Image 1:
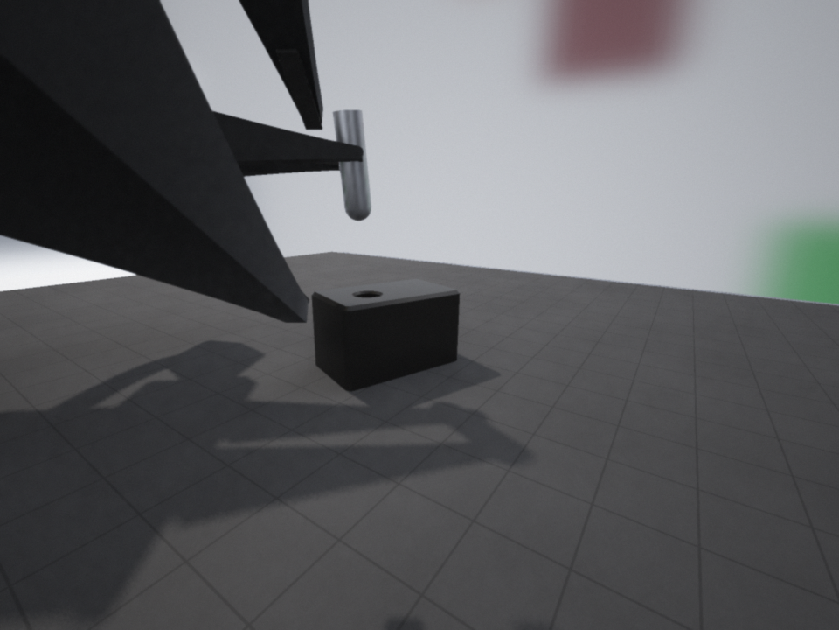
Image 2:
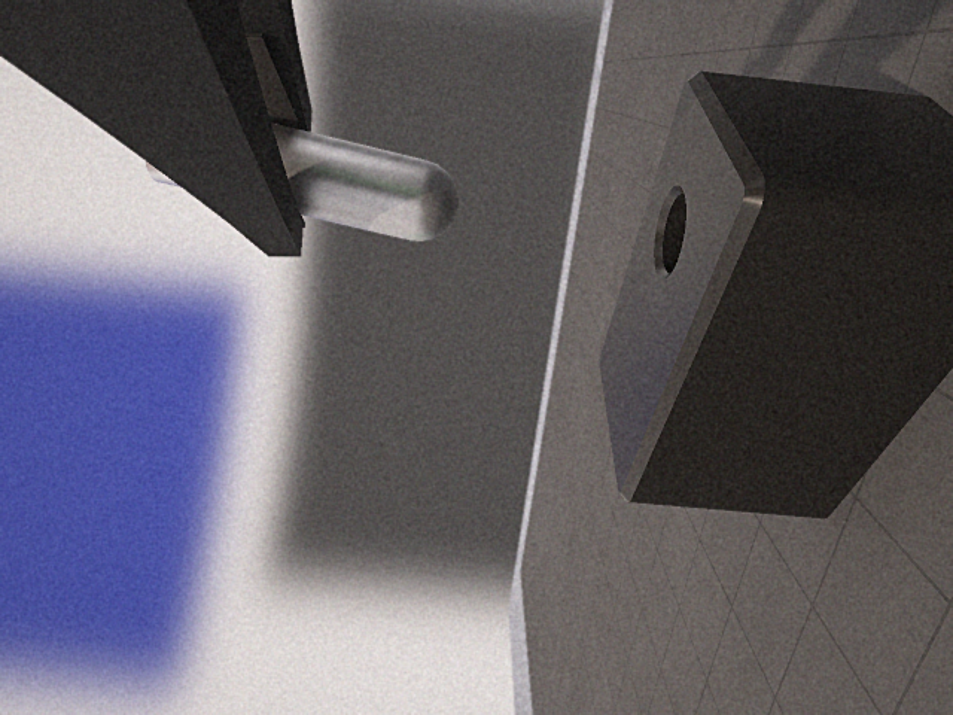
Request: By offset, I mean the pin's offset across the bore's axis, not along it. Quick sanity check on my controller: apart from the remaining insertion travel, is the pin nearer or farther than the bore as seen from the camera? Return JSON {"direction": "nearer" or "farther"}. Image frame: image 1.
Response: {"direction": "farther"}
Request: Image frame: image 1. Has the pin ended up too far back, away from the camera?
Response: Yes
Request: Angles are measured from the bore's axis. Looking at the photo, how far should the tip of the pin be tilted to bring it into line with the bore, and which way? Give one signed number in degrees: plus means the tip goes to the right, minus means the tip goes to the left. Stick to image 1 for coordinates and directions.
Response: -5°
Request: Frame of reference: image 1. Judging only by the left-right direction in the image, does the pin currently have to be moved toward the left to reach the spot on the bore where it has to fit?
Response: No
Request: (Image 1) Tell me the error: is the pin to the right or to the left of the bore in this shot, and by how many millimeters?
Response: To the left, 3.1 millimeters
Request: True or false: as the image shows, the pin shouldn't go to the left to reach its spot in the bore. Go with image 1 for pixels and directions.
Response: True
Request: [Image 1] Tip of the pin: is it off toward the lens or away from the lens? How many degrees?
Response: Away from the lens, 6°
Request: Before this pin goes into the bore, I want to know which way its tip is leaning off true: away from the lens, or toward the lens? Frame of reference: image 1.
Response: Away from the lens
